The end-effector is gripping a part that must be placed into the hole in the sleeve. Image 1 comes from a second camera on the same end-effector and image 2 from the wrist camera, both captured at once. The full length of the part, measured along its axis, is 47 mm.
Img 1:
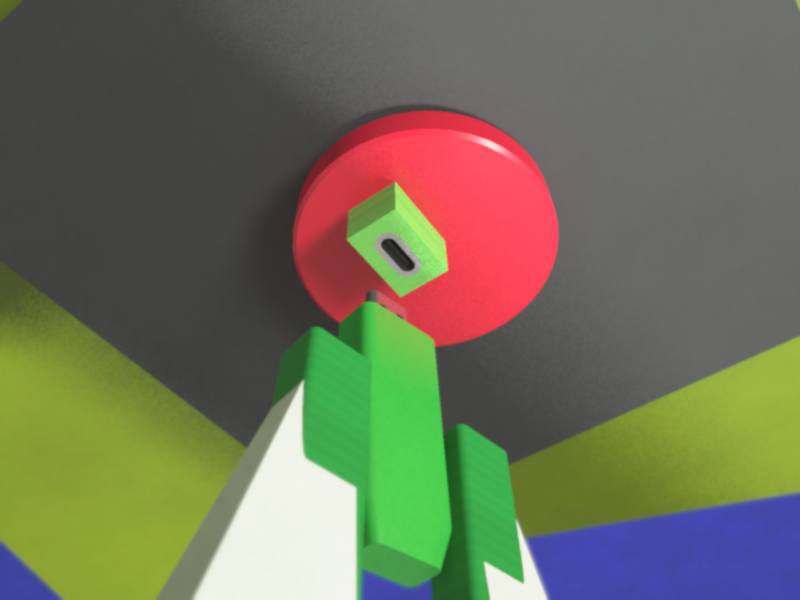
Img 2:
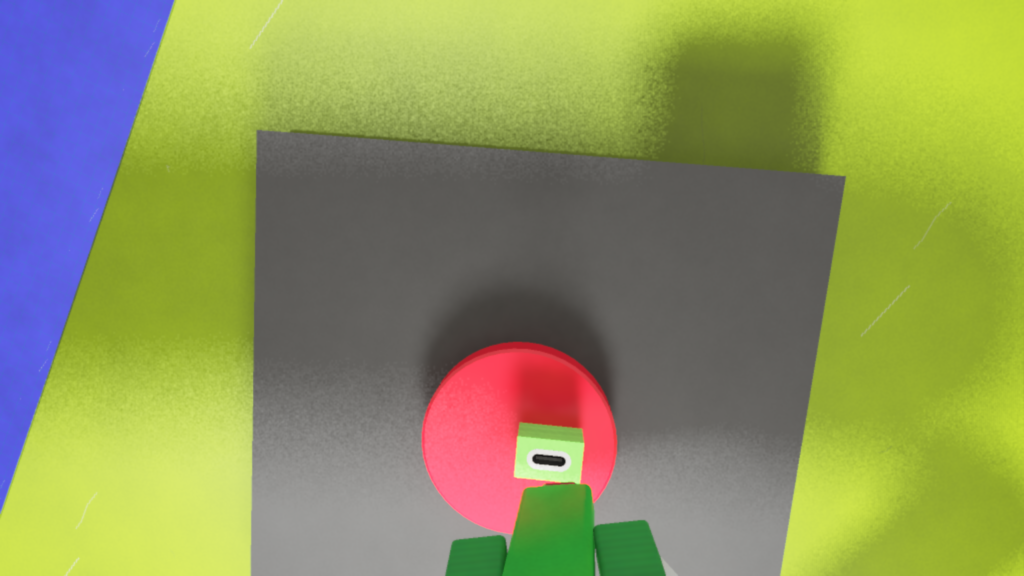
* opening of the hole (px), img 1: (398, 255)
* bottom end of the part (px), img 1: (386, 302)
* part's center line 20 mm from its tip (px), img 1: (389, 394)
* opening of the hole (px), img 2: (548, 460)
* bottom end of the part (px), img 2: (559, 487)
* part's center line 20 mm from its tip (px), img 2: (554, 532)
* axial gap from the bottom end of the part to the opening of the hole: 15.6 mm
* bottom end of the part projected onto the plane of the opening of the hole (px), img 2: (558, 457)
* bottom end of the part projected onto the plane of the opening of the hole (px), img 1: (386, 248)
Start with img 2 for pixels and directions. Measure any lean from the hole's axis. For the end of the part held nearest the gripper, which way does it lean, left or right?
left
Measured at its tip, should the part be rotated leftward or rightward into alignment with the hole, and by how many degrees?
Leftward, 3°
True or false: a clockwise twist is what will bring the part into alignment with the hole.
True
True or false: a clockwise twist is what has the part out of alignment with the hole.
False
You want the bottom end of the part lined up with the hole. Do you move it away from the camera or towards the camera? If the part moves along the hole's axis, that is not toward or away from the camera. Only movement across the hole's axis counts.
away
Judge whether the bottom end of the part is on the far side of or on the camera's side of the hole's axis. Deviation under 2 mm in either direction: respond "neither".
neither
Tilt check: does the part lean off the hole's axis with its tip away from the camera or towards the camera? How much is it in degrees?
1° away
